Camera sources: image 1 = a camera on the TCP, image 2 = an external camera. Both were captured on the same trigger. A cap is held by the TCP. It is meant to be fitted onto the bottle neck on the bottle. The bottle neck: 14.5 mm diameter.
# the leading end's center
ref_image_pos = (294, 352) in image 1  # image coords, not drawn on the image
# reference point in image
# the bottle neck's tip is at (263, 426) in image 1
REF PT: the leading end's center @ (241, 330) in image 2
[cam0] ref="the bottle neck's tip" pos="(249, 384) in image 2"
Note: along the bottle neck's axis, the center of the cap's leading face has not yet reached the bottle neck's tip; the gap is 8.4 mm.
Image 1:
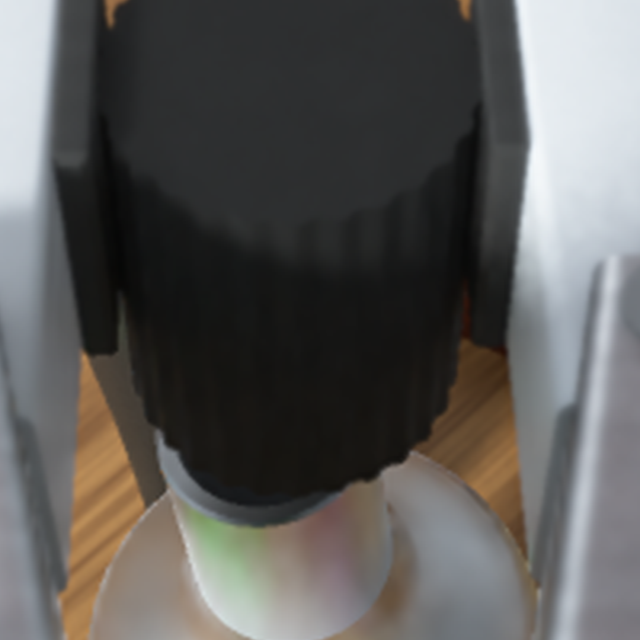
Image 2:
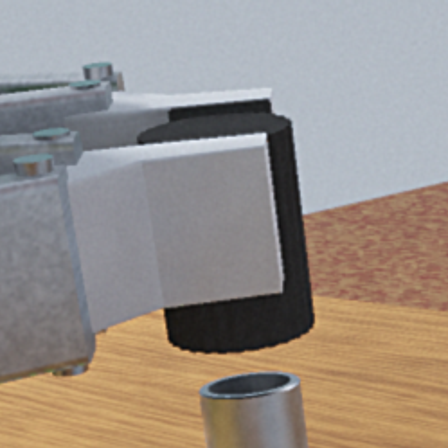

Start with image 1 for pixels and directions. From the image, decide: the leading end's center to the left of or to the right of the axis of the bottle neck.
Right
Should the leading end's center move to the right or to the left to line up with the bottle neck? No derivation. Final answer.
Left
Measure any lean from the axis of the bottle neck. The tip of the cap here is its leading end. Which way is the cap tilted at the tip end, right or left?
Left
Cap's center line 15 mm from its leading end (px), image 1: (292, 211)
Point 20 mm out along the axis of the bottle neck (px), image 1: (223, 255)
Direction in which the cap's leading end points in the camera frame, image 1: [-0.01, 0.62, 0.79]
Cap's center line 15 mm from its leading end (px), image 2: (227, 224)
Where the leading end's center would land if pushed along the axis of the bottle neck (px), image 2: (249, 388)
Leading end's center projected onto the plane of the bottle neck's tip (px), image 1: (308, 420)
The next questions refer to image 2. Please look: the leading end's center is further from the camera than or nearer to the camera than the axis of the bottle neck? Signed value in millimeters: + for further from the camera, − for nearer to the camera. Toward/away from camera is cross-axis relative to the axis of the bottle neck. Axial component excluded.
-3.0
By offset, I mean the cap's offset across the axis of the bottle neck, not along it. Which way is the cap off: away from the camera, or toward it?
toward
